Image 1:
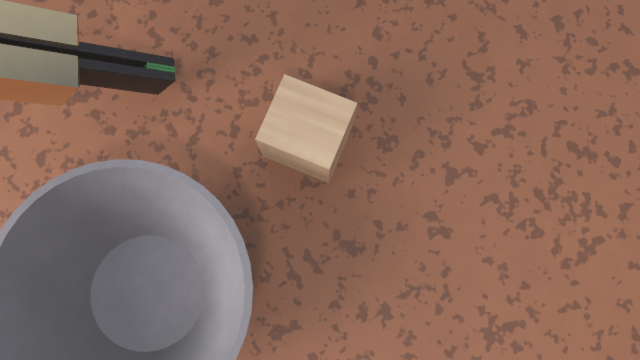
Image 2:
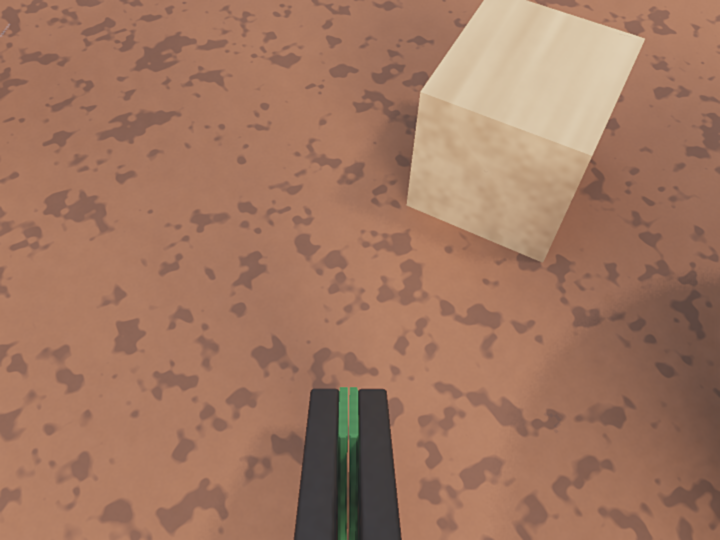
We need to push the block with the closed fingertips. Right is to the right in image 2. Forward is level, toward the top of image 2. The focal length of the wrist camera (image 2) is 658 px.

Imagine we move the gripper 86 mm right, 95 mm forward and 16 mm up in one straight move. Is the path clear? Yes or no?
No
